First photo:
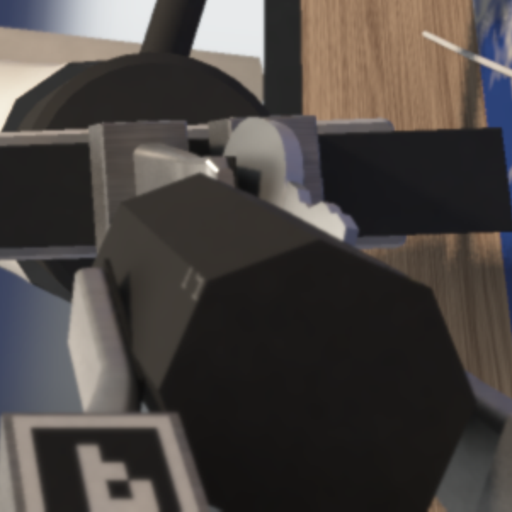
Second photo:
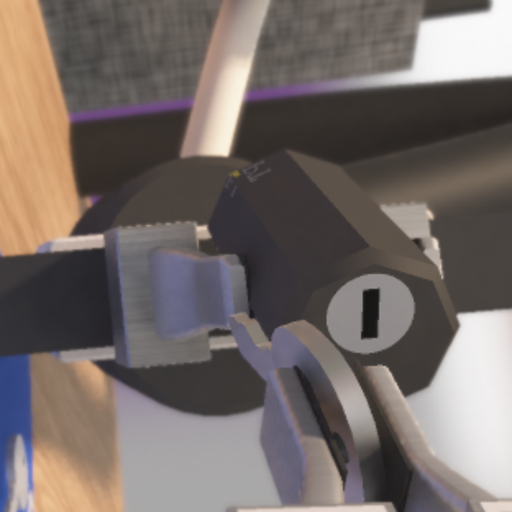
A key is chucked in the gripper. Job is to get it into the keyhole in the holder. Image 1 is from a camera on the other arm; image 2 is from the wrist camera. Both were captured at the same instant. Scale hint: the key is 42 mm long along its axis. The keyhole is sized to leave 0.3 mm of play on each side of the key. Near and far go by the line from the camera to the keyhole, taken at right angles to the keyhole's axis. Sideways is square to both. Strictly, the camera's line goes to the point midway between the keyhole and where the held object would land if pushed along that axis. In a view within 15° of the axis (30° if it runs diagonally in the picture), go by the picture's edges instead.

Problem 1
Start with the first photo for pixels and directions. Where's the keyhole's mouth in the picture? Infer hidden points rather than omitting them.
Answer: [196, 246]
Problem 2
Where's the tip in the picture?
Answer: [350, 236]
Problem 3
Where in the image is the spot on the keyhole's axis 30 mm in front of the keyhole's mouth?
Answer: [151, 209]
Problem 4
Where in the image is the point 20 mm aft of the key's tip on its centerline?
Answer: [284, 203]
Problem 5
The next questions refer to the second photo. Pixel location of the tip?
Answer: [235, 321]
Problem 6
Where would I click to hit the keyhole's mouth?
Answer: [370, 313]
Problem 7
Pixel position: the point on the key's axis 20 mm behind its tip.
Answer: [291, 379]
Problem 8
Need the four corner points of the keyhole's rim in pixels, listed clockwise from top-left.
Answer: [363, 289], [380, 288], [377, 337], [361, 339]
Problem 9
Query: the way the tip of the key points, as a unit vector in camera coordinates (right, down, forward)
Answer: [-0.19, -0.24, 0.95]
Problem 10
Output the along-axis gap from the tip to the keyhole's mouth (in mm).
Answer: 2
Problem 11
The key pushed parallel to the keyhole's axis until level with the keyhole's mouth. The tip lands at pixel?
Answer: [232, 316]
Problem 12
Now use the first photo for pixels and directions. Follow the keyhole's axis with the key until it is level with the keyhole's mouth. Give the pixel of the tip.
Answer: [354, 239]
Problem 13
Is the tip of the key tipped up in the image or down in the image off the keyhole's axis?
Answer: down
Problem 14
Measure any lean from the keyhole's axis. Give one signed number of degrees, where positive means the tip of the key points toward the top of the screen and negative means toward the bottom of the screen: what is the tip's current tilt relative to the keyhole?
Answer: -4
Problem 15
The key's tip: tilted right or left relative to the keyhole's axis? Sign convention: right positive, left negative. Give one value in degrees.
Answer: 8
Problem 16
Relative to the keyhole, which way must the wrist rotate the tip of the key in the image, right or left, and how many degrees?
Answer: Left, 8 degrees
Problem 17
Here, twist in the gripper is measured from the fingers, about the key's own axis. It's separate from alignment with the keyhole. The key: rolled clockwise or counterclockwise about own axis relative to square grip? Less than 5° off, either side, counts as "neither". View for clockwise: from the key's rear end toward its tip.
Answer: counterclockwise
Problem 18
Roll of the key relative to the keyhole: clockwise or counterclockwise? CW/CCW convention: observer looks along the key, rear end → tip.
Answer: counterclockwise
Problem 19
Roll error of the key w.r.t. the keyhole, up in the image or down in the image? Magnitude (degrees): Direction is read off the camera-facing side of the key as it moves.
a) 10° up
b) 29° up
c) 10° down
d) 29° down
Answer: a
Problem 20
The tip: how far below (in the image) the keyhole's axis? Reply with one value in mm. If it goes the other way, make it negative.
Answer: -1
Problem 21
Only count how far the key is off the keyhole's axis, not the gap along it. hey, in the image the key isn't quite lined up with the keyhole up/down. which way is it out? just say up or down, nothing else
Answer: up
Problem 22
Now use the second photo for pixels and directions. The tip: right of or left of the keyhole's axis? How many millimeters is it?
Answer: 18 mm left
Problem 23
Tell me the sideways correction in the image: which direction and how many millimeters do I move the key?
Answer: Right, 18 mm
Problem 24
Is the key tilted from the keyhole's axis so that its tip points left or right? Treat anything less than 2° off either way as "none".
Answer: left
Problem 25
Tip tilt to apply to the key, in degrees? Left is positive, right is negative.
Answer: -9°
